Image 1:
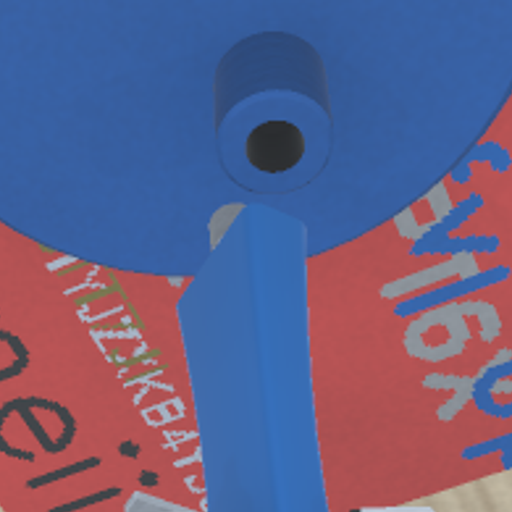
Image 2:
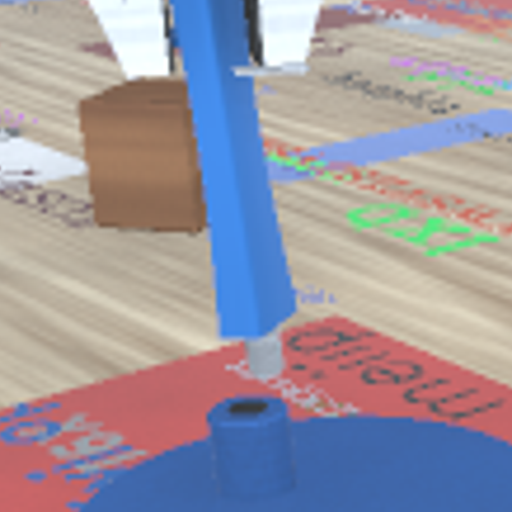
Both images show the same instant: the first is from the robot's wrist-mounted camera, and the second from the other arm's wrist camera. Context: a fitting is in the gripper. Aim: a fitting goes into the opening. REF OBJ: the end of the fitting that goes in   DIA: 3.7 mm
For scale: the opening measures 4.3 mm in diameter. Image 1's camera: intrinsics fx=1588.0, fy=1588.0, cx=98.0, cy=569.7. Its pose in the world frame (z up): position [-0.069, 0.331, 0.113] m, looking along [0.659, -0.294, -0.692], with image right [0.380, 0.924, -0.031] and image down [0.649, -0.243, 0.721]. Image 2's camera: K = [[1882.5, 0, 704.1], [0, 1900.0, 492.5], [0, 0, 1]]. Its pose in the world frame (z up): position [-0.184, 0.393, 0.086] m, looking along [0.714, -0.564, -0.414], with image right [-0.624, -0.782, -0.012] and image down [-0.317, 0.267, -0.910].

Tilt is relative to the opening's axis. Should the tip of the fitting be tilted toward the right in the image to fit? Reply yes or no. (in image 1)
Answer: yes
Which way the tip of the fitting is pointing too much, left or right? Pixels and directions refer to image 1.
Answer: It points too much to the left.
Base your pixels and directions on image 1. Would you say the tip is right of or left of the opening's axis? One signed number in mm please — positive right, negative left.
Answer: -3.3
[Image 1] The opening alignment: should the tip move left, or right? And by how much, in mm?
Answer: Right, 3.3 mm
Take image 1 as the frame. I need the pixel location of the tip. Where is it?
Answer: [234, 223]
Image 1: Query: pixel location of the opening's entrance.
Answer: [274, 146]
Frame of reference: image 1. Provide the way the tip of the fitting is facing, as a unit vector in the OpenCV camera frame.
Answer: [-0.01, -0.76, 0.65]
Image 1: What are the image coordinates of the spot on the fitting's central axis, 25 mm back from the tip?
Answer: [260, 468]
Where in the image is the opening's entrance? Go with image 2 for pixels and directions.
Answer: [247, 408]
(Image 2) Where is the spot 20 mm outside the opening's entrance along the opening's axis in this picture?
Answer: [225, 223]
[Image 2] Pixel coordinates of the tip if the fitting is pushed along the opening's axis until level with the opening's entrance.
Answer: [269, 388]
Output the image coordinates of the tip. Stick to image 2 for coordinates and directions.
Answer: [267, 370]
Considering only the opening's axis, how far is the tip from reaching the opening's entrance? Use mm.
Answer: 2.0 mm
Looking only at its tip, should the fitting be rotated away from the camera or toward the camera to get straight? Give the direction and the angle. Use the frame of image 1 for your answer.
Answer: Away from the camera, 4°
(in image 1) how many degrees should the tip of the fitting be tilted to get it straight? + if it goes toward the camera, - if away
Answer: -4°
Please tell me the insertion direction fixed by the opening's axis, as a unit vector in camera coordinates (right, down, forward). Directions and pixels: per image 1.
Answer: [0.03, -0.72, 0.69]
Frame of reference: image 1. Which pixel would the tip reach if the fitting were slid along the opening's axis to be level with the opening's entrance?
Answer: [233, 208]
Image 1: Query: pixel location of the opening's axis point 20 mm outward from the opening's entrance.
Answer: [289, 317]
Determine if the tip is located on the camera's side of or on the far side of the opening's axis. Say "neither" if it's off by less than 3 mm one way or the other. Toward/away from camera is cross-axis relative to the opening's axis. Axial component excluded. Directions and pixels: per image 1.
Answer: Far side
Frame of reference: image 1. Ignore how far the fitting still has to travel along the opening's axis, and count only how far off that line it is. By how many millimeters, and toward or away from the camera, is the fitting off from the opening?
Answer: 4.8 mm away from the camera.
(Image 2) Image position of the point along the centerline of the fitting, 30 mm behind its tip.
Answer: [221, 89]
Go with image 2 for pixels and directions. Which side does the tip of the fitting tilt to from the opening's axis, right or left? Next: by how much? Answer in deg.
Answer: Right, 3°
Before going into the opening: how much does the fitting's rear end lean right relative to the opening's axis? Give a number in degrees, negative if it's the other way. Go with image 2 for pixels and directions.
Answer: -3
